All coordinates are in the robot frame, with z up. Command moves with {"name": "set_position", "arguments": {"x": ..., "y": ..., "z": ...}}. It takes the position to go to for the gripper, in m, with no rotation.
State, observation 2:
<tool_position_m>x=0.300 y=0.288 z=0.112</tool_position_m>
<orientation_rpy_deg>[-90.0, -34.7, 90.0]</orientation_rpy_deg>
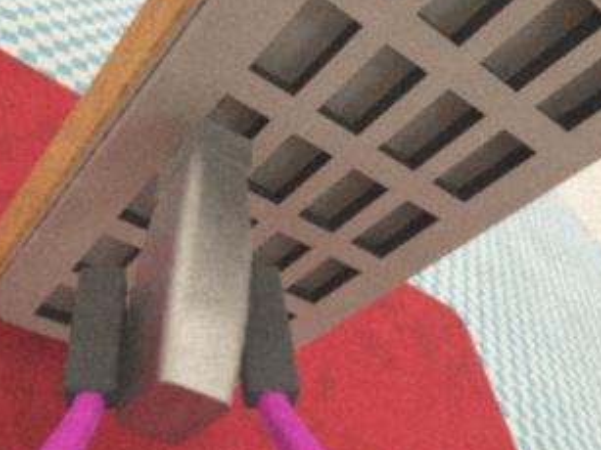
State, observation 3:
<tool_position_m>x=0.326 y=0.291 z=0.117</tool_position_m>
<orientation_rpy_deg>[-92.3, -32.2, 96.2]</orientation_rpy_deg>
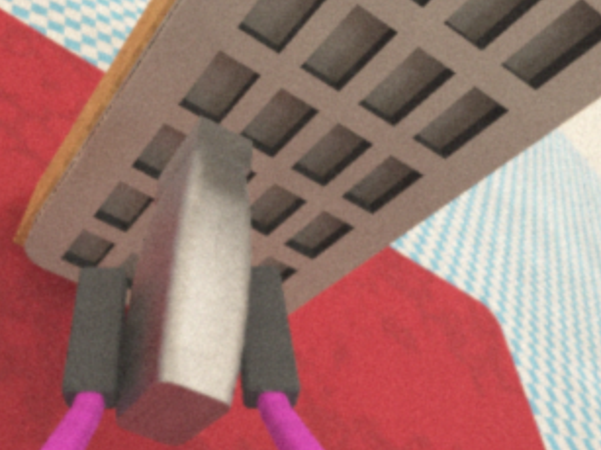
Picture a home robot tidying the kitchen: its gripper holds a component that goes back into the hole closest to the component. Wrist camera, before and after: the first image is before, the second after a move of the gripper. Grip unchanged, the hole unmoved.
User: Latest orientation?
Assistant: [-92.3, -32.2, 96.2]

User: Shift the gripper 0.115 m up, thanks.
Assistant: {"name": "set_position", "arguments": {"x": 0.326, "y": 0.291, "z": 0.232}}
